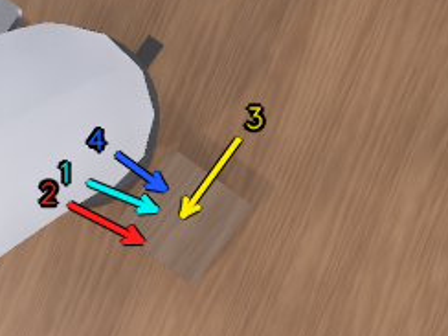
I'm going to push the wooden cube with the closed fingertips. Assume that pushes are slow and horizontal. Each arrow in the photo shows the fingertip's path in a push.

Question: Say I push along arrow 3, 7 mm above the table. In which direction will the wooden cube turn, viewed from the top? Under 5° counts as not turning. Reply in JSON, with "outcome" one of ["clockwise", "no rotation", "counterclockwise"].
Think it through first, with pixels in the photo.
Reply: The push goes from (238, 139) to (183, 214).
In the photo, it goes mostly down.
The center of mass is at (181, 218).
The push's line passes through the center of mass.
Pushing down, through the center of mass, slides it with almost no turn.
Answer: {"outcome": "no rotation"}
